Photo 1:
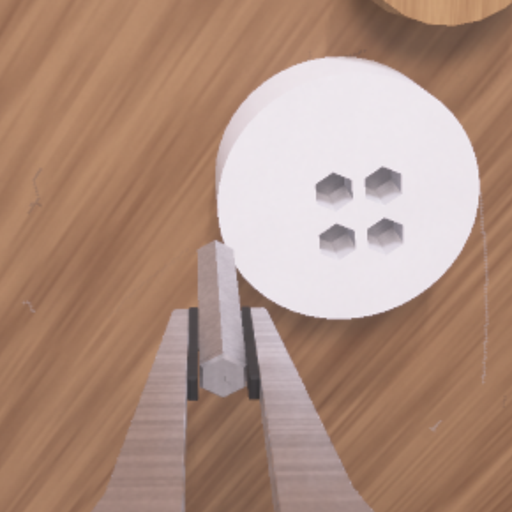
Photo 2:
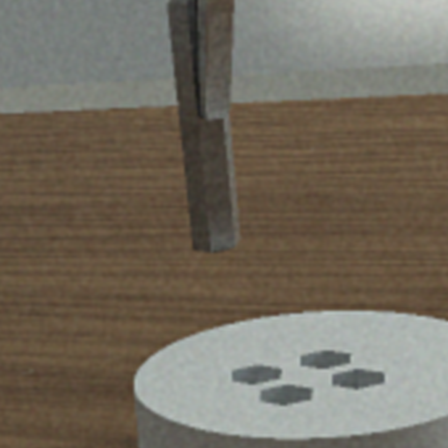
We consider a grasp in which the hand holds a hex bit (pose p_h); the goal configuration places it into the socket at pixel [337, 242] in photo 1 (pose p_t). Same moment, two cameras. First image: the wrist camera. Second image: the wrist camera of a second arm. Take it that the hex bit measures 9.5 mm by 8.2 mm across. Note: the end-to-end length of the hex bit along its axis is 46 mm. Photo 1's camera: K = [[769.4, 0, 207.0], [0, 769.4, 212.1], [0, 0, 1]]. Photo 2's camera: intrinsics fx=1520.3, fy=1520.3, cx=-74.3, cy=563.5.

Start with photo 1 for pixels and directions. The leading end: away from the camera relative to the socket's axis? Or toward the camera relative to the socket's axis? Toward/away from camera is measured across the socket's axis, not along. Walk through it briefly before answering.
Photo 1: leading end at [215, 257], socket at [337, 242]
Photo 2: leading end at [217, 246], socket at [255, 374]
Let g be the gap along the axis, d the offset away from photo 1's camera, and s the offset to the right in photo 1
s ≈ -29.2 mm
In photo 1 it looks -8.0 mm out along the axis: 0.43 g + 0.89 d + 0.16 s = -8.0
In photo 2 it looks 24.9 mm out along the axis: 0.94 g - 0.18 d - 0.29 s = 24.9
Solving: g = 15.3 mm, d = -11.2 mm
=> Toward

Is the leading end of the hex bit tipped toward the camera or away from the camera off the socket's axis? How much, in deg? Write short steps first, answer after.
Leading end at [215, 257]
30 mm back along its center line: [219, 327]
If it were straight, that would be at [220, 321]
The difference has a component of 5.9 px away from the camera
At about 4.57 px/mm, that's 5.9 / 4.57 = 1.3 mm
Its tail end leans asin(1.3 / 30) = 2° that way, so its leading end points toward the camera
=> 2° toward

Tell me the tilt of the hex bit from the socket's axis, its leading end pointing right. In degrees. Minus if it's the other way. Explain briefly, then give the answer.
Leading end at [215, 257]
30 mm back along its center line: [219, 327]
If it were straight, that would be at [220, 321]
The difference has a component of 2.0 px left
At about 5.14 px/mm, that's 2.0 / 5.14 = 0.4 mm
Its tail end leans asin(0.4 / 30) = 1° that way, so its leading end points right
=> 1

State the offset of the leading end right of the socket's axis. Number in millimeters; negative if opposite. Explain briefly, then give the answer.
Leading end at [215, 257], socket at [337, 242]
Gap along the axis ≈ 15.3 mm
Pushed straight in, it lands at [213, 231]
Its miss has a component of 117.2 px left
Scale that way ≈ 4.02 px/mm
Offset = 117.2 / 4.02 = 29.2 mm
=> -29.2
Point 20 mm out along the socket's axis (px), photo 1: [353, 277]
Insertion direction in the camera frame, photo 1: [-0.02, -0.36, 0.93]
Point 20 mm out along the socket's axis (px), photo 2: [250, 265]
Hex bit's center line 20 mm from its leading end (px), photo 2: [206, 142]
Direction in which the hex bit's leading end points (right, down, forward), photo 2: [0.18, 0.88, 0.44]
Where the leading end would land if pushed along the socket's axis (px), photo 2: [221, 323]

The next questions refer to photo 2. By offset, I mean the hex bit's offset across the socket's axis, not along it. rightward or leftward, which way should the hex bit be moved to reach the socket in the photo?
rightward

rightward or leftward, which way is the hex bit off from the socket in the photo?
leftward
